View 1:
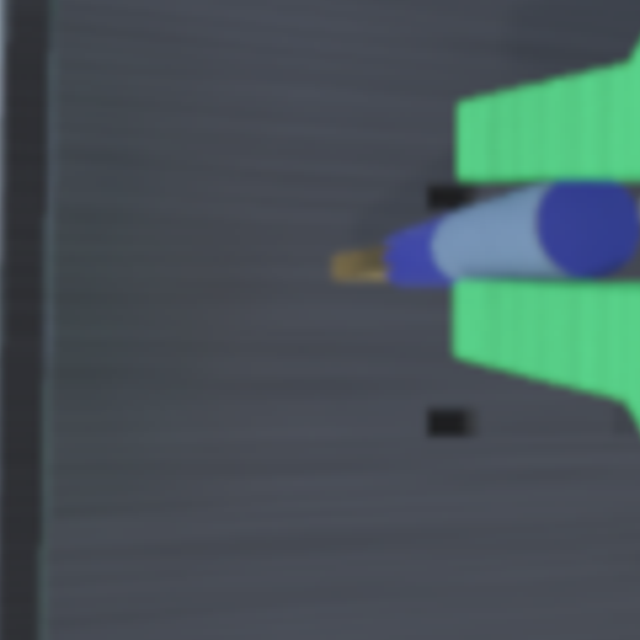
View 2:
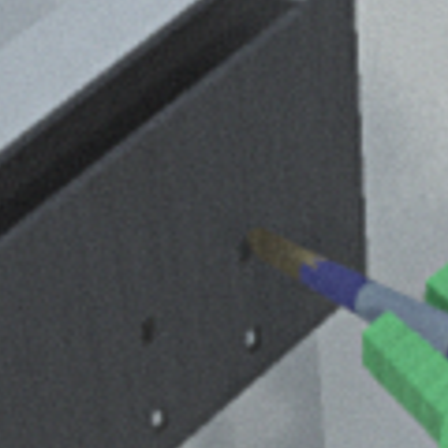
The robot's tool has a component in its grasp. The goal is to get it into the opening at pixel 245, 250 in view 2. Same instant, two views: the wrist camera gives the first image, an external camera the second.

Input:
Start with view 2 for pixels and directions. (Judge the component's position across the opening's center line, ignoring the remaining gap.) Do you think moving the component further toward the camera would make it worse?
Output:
Yes

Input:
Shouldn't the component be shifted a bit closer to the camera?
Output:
No

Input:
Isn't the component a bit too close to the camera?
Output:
Yes

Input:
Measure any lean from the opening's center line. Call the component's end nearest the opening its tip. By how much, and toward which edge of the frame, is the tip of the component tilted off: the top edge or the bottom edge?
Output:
5° toward the bottom edge

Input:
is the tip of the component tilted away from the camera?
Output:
yes

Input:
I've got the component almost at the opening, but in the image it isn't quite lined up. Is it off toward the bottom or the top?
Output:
top
